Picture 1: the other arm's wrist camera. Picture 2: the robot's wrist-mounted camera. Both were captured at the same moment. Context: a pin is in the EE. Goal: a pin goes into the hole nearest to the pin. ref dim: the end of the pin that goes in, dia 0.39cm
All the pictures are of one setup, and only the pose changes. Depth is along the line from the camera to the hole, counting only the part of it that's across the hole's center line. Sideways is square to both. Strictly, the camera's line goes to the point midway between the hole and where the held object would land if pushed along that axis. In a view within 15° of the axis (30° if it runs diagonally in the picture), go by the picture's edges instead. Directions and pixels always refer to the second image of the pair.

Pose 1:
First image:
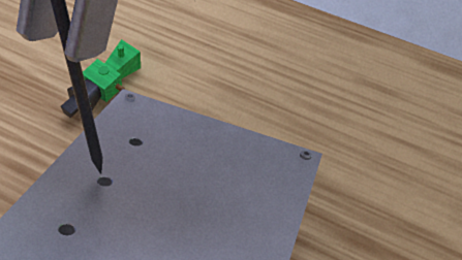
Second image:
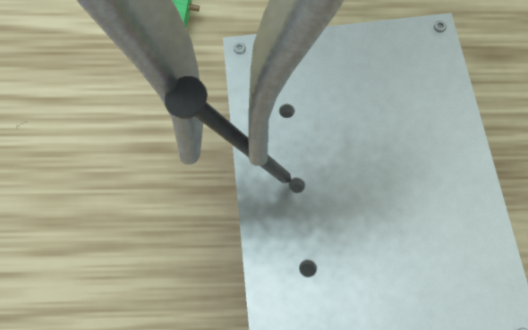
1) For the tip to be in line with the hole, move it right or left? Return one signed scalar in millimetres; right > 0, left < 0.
+2.1
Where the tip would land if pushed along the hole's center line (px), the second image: [290, 183]
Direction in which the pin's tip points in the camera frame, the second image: [0.27, 0.29, 0.92]
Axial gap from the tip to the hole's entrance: 1.6 mm

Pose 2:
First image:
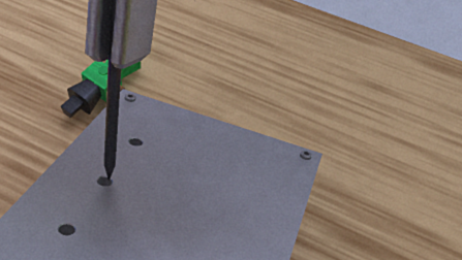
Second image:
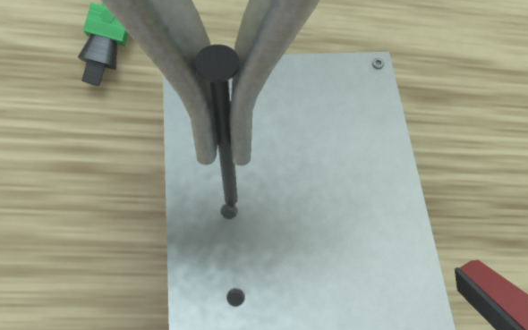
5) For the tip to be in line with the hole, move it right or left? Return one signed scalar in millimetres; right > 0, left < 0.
-0.7
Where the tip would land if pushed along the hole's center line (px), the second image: [231, 207]
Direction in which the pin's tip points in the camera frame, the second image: [-0.05, 0.49, 0.87]
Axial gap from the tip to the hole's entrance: 0.2 mm

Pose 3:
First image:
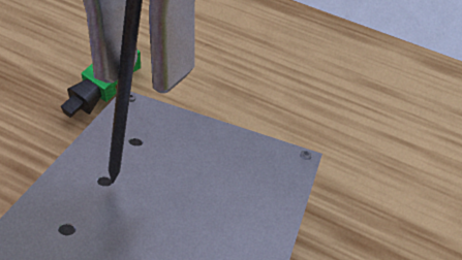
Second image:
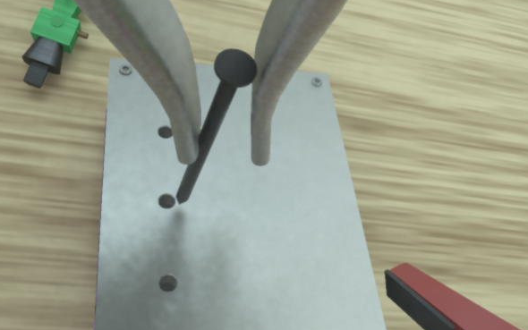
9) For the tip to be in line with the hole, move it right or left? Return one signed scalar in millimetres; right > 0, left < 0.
-3.9
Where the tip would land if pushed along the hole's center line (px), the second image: [178, 207]
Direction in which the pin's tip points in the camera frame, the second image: [-0.32, 0.46, 0.83]
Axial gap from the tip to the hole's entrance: 2.1 mm

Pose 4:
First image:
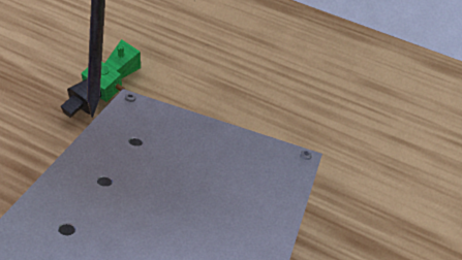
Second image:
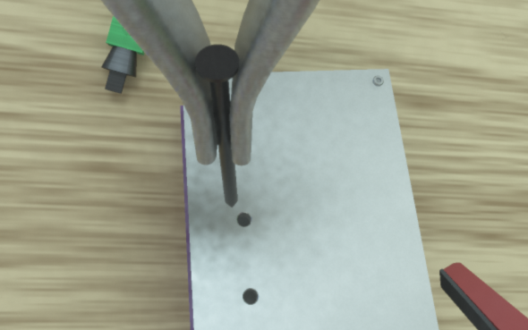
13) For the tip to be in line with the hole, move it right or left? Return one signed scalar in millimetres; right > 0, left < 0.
+5.5
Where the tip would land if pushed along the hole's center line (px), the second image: [228, 223]
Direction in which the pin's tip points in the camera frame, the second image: [-0.05, 0.49, 0.87]
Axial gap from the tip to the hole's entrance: 22.7 mm

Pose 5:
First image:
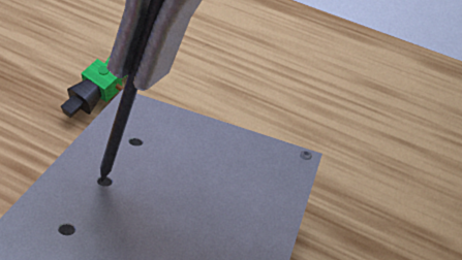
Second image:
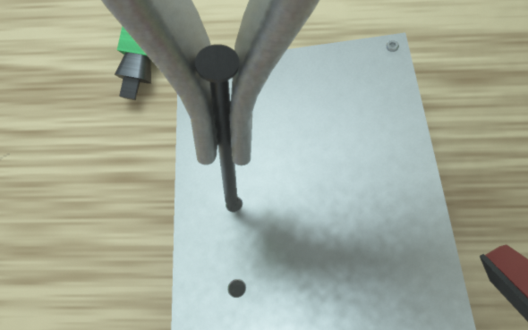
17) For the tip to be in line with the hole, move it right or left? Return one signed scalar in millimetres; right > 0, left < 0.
+1.0
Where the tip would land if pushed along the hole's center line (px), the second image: [232, 207]
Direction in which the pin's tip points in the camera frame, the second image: [-0.05, 0.49, 0.87]
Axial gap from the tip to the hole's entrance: 0.2 mm

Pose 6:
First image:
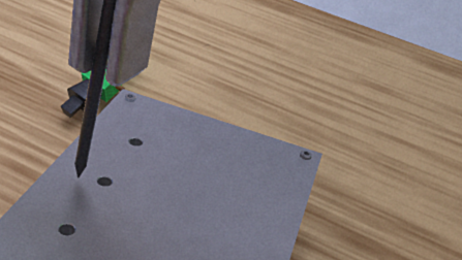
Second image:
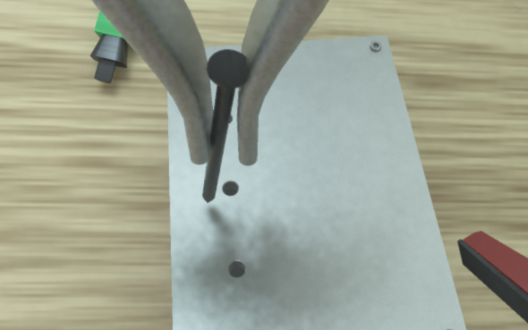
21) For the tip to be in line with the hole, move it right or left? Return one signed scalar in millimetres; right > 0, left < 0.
+7.6
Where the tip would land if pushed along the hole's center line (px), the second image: [208, 204]
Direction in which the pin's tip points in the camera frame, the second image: [-0.19, 0.46, 0.87]
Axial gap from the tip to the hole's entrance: 1.7 mm
